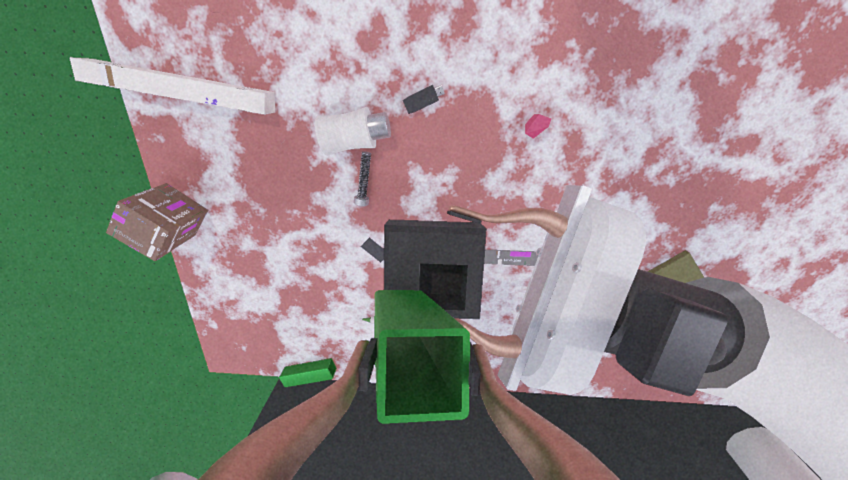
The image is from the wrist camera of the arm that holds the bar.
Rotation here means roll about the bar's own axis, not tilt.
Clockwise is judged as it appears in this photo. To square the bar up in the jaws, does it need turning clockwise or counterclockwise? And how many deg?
1 degree clockwise
